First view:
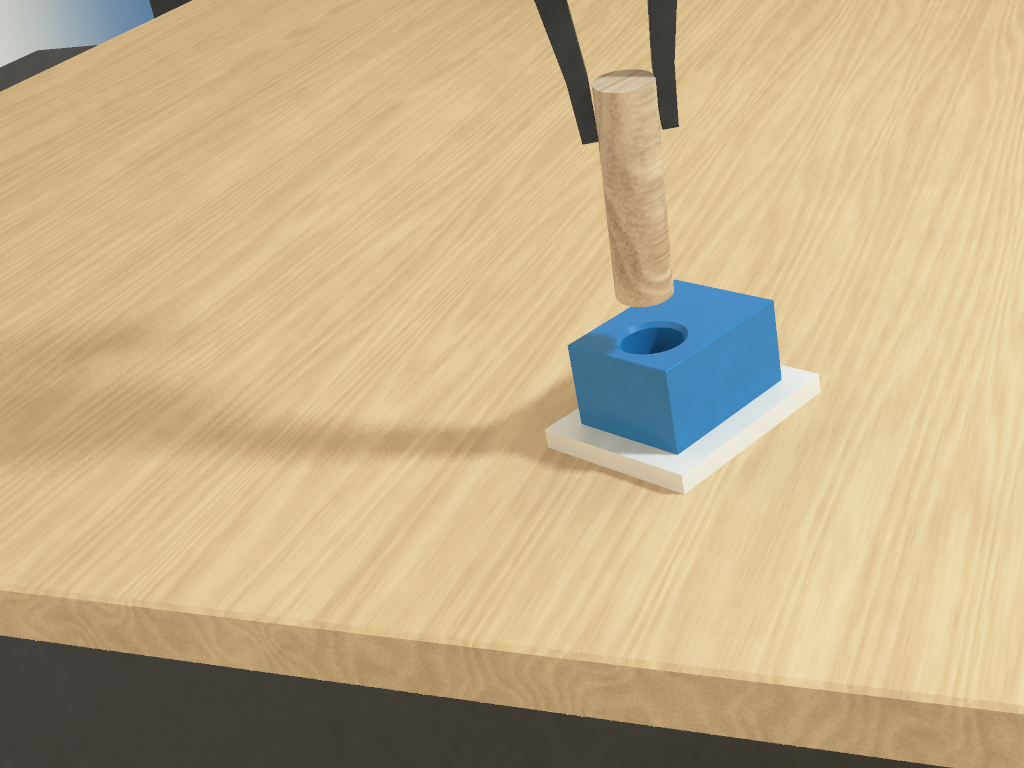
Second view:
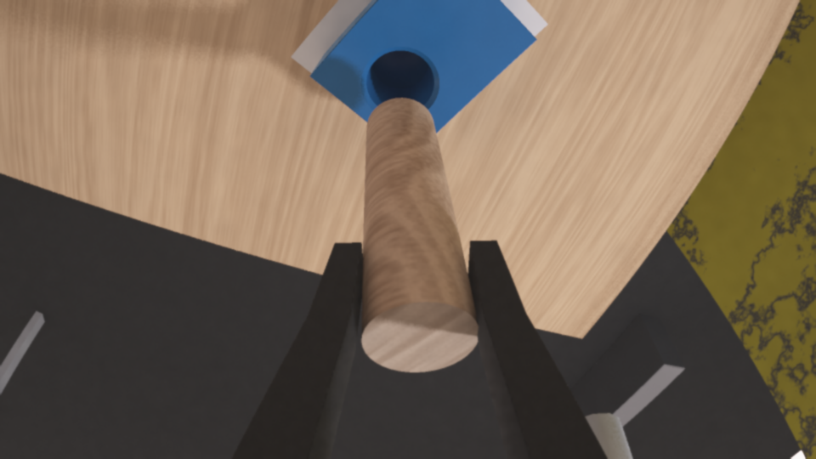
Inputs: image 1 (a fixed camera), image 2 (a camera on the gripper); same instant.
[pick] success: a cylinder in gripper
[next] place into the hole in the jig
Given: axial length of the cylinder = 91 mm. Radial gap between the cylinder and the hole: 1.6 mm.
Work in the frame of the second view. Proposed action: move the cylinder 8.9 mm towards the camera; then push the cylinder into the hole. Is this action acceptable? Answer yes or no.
No. Tilt the cylinder's tail end 2° left and 5° towards the camera, pivoting on its leading end. Then make that move, and push it straight in.
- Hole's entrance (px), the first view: [651, 337]
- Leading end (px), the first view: [644, 292]
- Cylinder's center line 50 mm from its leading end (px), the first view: [633, 181]
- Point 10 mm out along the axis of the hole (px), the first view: [648, 316]
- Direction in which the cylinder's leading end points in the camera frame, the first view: [0.14, 0.84, 0.53]
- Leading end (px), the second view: [400, 128]
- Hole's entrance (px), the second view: [400, 84]
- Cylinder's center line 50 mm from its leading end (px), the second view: [408, 214]
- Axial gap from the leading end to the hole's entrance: 25.0 mm
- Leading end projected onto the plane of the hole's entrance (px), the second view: [400, 105]
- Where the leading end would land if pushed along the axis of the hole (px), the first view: [652, 346]
